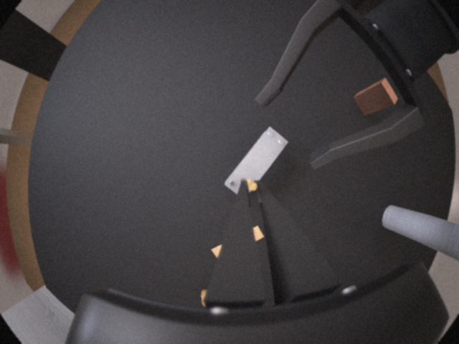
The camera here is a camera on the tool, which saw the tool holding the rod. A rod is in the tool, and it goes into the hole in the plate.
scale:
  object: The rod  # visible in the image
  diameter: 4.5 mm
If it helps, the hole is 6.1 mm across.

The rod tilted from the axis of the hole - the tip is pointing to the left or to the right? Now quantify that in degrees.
Right, 4 degrees

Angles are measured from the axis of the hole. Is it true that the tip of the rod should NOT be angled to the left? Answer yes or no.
no

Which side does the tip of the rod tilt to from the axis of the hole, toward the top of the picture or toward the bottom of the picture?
Down
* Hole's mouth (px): (243, 180)
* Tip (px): (248, 181)
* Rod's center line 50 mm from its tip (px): (251, 184)
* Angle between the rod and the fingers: 29 degrees
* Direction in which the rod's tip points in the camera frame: [0.08, 0.01, 1.00]
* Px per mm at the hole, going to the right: 1.0
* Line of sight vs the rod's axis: 3 degrees

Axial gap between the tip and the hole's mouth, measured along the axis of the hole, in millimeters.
Hard to tell from nearly end-on: roughly 1 to 18 mm. A side view would settle it.
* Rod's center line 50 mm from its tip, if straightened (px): (257, 187)
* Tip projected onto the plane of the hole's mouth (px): (248, 181)
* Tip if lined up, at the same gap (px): (243, 181)
